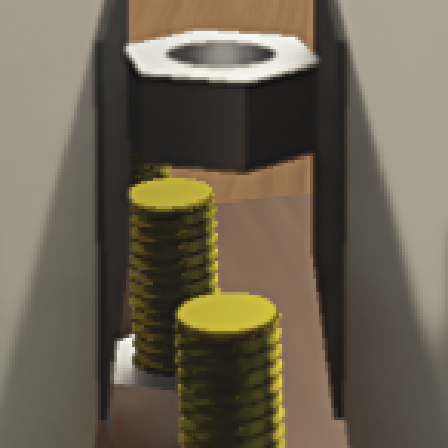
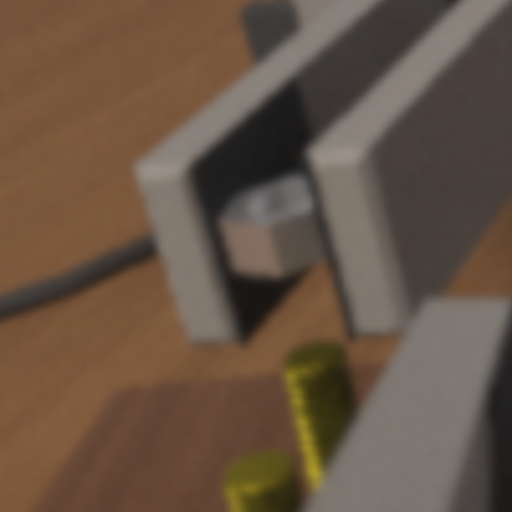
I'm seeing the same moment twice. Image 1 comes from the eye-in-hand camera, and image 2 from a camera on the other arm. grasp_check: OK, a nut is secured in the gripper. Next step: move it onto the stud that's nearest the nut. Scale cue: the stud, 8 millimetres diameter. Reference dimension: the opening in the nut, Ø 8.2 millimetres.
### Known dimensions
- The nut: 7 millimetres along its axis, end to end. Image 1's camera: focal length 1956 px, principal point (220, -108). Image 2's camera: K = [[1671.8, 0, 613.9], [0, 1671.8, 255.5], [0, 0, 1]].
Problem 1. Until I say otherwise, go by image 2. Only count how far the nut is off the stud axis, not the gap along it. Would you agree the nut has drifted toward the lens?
No

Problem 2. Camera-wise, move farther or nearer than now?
Nearer

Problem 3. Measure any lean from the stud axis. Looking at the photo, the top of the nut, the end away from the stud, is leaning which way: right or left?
left

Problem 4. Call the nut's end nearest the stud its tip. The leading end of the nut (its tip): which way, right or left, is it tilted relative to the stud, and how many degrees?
Right, 3°
